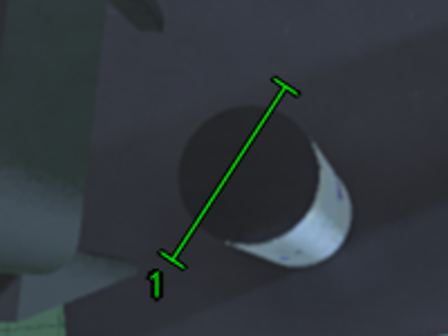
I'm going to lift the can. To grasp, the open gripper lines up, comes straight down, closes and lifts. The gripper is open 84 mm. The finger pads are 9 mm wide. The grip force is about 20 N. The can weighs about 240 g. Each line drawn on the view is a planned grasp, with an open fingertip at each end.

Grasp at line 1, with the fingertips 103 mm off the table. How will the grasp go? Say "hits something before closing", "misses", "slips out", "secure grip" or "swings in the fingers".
secure grip
